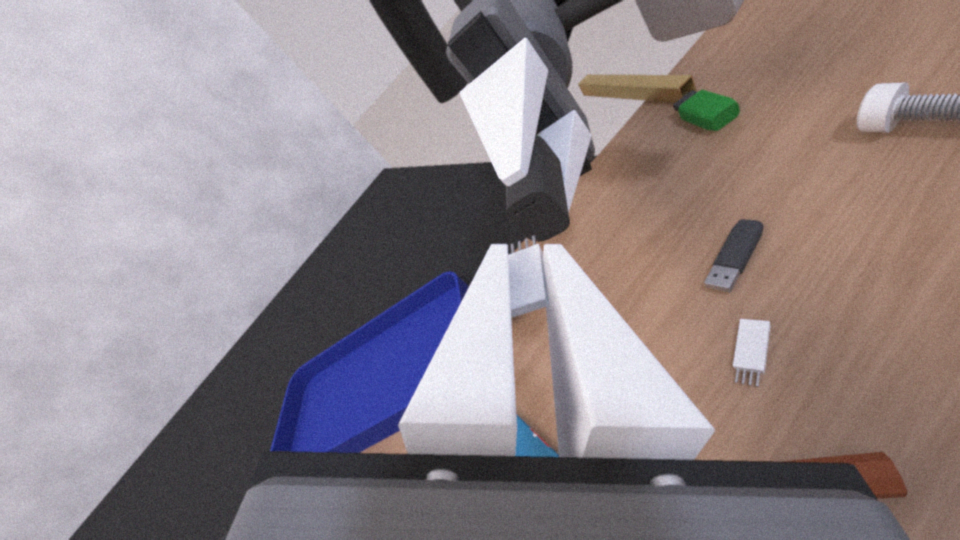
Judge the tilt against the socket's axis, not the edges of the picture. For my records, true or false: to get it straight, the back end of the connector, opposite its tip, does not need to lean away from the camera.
False
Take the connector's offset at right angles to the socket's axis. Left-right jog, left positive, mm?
-1 mm
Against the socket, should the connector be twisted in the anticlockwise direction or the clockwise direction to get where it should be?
anticlockwise
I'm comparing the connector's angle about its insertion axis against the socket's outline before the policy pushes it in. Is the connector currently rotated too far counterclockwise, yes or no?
No.
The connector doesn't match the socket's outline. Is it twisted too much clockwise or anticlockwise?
clockwise
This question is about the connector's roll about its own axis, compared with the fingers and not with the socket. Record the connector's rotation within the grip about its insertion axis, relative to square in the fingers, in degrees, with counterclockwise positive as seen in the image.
+25.4°
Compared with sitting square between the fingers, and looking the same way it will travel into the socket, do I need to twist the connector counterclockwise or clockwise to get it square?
clockwise
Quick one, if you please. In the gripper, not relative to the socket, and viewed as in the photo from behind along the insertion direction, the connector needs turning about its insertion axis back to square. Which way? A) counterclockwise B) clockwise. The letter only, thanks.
B
